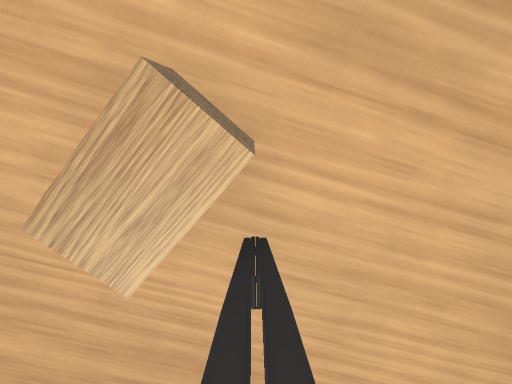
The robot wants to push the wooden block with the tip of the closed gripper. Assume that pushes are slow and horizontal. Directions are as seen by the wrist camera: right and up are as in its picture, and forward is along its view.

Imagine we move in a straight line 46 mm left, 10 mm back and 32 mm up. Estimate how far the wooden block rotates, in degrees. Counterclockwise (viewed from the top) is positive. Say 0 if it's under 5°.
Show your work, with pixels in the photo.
The push goes from (255, 250) to (170, 194).
In the photo, it goes mostly left.
The center of mass is at (151, 179). Projected to the push's height, it's at (161, 171).
The push's line passes below the center of mass.
Pushing left, below the center of mass, turns it clockwise.
Answer: -15

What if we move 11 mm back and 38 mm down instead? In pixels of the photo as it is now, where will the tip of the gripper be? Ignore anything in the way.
(255, 323)

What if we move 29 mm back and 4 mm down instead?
(255, 269)
